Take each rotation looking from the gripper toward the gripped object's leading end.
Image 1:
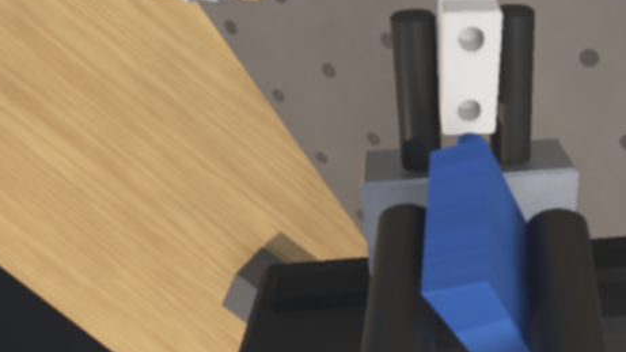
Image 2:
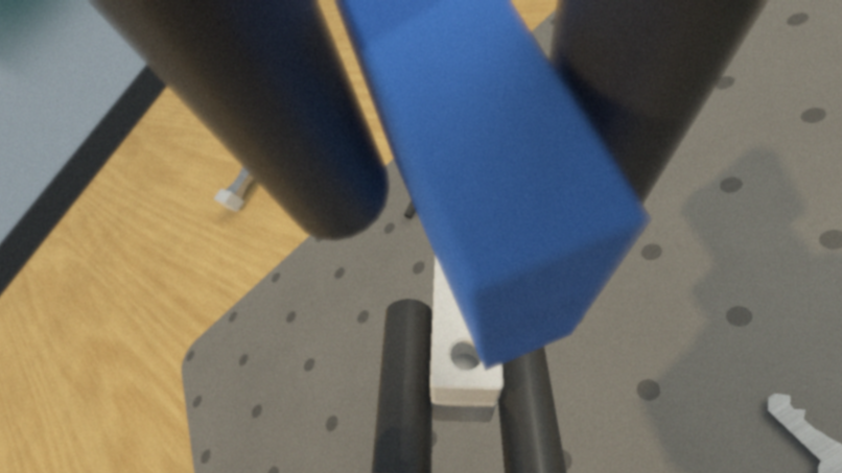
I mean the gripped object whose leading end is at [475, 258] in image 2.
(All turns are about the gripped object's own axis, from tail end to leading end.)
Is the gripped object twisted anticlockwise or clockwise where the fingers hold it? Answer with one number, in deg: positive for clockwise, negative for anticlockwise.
-22.6
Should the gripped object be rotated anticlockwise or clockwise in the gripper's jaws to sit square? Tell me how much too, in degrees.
22.6° clockwise
